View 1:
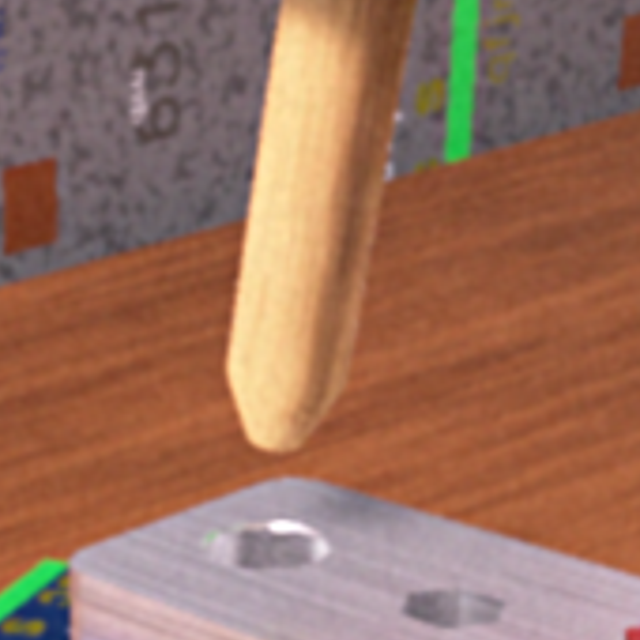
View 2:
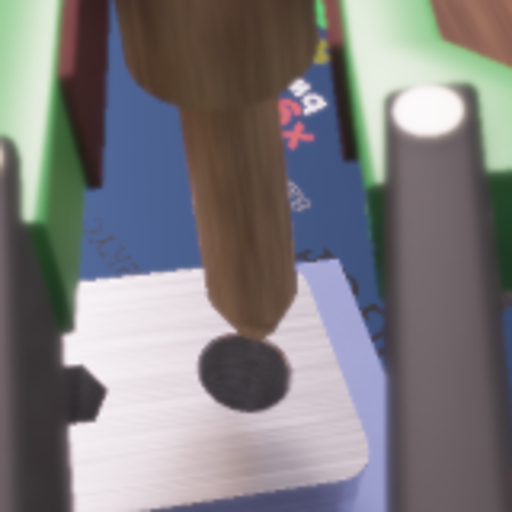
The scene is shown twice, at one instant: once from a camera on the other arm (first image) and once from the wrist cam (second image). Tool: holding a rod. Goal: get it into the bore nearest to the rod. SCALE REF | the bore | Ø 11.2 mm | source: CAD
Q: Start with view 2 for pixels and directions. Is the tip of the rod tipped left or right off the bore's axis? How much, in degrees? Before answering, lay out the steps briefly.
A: Tip at (256, 322)
30 mm back along its center line: (233, 143)
If it were straight, that would be at (293, 142)
The difference has a component of 58.0 px left
At about 9.36 px/mm, that's 58.0 / 9.36 = 6.2 mm
Its top leans asin(6.2 / 30) = 12° that way, so its tip points right
So: Right, 12 deg

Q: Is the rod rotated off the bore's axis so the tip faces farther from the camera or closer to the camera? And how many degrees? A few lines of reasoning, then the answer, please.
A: If it were straight, the rod would be seen about 40° from end-on
It's seen about 38° from end-on
Its top leans 40 - 38 = 2° closer to the camera, so its tip points farther from the camera
So: Farther, 2 deg
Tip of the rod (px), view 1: (276, 436)
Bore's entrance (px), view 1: (265, 545)
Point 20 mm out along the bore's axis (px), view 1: (270, 336)
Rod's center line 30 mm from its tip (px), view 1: (329, 121)
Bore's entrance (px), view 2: (245, 371)
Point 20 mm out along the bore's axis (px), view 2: (267, 263)
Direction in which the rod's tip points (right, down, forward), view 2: [0.12, 0.80, 0.59]
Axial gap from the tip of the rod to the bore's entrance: 10.5 mm
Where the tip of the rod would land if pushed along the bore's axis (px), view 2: (245, 377)
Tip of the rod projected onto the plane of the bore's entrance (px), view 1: (273, 543)
